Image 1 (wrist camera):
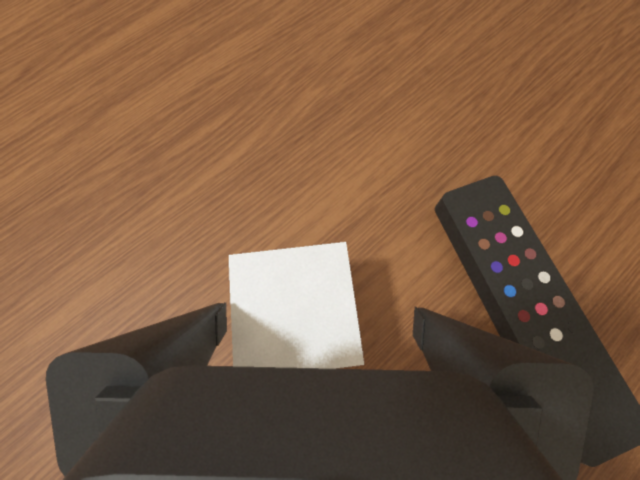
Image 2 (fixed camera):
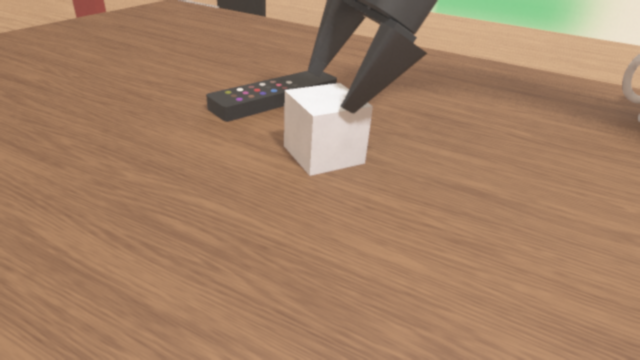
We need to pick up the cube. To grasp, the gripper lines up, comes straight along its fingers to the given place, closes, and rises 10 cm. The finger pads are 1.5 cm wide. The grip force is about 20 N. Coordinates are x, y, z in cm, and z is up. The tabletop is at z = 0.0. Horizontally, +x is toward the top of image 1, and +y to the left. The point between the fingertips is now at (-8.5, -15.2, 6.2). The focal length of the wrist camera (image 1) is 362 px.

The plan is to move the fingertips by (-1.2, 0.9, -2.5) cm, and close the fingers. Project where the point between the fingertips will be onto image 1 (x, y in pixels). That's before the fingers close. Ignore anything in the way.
(303, 348)

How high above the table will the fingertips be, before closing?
3.7 cm

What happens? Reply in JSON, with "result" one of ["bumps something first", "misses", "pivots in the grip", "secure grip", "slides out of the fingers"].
{"result": "secure grip"}

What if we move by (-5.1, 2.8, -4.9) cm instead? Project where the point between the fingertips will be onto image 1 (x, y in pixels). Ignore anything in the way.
(269, 423)

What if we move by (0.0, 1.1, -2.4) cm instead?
(299, 323)

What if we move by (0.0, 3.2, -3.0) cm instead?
(260, 325)

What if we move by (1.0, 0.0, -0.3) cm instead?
(319, 298)

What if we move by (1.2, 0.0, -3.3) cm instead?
(319, 304)

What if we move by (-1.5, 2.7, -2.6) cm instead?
(267, 353)

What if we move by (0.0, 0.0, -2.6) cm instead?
(319, 324)
